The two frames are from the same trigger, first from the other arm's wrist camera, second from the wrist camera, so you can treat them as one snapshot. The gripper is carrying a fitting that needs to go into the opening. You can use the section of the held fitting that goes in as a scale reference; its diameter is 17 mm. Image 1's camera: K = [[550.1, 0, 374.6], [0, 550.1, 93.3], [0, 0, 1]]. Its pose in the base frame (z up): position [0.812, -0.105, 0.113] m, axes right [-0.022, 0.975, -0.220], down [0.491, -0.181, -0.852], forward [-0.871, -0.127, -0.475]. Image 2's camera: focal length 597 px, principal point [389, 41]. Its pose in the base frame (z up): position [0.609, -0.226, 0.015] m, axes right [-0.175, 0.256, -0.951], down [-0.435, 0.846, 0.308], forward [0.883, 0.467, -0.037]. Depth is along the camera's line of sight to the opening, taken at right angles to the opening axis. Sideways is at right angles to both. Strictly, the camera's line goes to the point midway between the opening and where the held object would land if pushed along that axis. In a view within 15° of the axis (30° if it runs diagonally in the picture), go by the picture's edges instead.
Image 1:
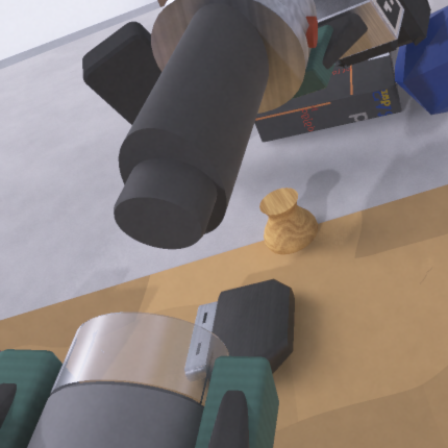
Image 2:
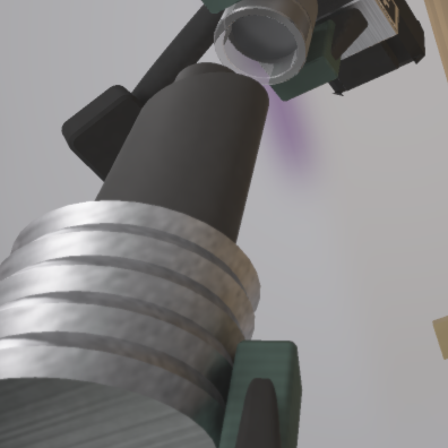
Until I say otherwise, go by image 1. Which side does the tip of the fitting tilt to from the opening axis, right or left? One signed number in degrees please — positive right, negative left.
-2

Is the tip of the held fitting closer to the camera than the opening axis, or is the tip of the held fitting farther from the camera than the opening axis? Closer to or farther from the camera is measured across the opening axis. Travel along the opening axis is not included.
Closer

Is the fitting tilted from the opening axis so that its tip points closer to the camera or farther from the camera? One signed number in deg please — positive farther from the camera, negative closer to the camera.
0

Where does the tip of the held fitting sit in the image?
[158, 224]

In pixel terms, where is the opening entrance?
[155, 345]

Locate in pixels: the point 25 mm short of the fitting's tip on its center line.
[198, 130]

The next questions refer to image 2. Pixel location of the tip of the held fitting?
[211, 90]

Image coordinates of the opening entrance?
[260, 47]

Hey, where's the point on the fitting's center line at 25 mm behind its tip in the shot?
[182, 167]

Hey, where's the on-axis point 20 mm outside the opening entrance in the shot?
[242, 93]

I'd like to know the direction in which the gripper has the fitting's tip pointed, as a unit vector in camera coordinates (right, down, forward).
[-0.02, -0.55, 0.84]

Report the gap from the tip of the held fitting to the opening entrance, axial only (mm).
20

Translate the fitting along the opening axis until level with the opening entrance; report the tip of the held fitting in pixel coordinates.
[232, 45]

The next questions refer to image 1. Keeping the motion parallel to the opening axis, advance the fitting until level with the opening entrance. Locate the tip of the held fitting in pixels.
[119, 328]
